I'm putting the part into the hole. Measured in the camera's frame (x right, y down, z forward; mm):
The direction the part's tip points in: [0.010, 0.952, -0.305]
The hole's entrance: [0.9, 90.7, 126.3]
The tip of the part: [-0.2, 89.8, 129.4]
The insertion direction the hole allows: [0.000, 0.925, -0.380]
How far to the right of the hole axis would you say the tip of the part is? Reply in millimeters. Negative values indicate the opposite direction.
-1
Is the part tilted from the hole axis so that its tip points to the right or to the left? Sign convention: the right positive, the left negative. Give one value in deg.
1
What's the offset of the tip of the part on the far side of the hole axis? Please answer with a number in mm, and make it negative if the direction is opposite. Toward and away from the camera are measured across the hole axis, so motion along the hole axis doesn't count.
3
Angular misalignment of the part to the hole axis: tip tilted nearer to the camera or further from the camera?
further
